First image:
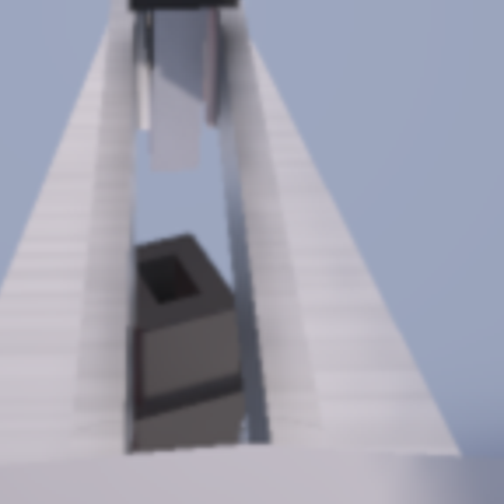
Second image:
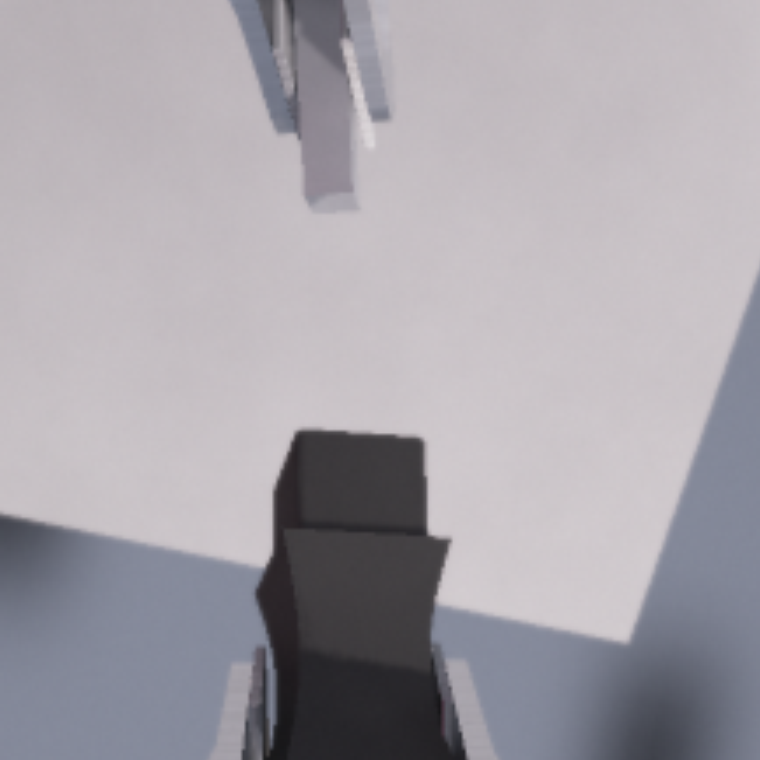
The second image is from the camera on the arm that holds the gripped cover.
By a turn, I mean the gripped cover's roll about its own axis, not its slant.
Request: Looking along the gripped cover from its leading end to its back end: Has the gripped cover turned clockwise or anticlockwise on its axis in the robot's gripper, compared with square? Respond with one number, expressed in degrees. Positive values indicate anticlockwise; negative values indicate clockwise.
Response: 11

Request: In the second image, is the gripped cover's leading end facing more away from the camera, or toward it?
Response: away

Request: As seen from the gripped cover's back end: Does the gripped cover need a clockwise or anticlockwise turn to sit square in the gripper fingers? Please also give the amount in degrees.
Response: 11 degrees anticlockwise
